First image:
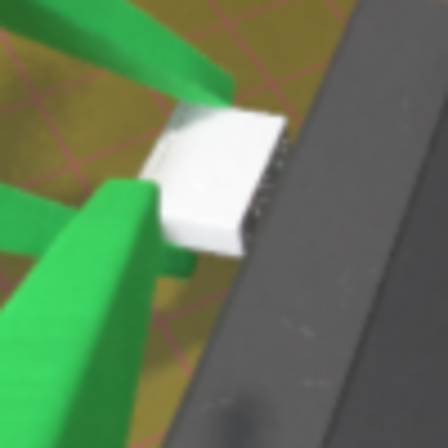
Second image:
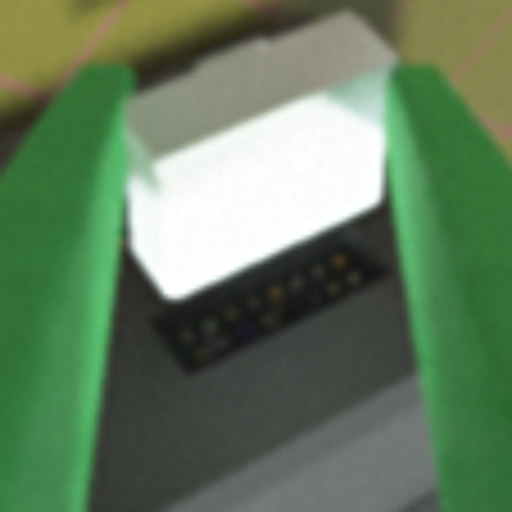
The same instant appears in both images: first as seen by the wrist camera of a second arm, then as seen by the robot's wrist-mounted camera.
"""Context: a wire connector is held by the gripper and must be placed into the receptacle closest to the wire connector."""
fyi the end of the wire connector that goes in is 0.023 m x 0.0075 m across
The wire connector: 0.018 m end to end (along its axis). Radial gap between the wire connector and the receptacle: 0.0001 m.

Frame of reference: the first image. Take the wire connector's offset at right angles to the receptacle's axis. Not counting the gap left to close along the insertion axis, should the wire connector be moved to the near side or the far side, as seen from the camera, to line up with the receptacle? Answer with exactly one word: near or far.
near
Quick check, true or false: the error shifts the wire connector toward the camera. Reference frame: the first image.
False
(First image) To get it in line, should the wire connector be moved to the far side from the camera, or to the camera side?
To the camera side, 2 mm.
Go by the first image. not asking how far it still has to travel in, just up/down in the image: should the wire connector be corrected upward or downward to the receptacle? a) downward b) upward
b
